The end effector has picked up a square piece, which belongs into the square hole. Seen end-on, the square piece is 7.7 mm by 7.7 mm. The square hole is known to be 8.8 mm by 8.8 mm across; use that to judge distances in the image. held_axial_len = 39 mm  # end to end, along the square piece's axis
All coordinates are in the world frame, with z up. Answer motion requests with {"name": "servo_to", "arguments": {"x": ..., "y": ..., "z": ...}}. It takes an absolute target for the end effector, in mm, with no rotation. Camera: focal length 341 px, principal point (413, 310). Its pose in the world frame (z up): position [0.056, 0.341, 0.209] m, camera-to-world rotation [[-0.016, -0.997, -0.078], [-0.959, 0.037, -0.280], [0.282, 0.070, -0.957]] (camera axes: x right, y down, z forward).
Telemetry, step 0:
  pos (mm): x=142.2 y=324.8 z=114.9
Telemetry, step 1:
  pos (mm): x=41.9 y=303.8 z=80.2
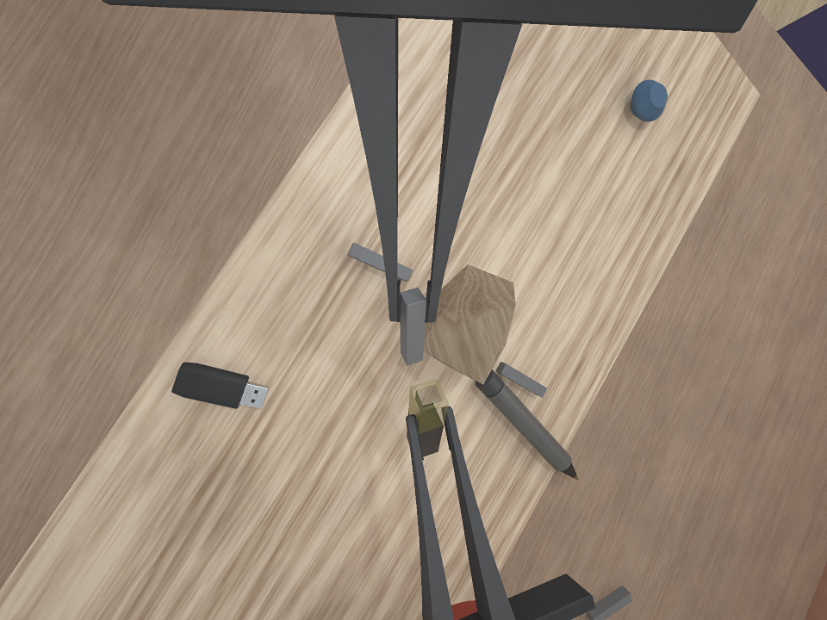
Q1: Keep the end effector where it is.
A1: {"name": "servo_to", "arguments": {"x": 41.9, "y": 303.8, "z": 80.2}}
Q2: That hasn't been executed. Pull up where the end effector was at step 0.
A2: x=142.2 y=324.8 z=114.9
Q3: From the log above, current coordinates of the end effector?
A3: x=41.9 y=303.8 z=80.2
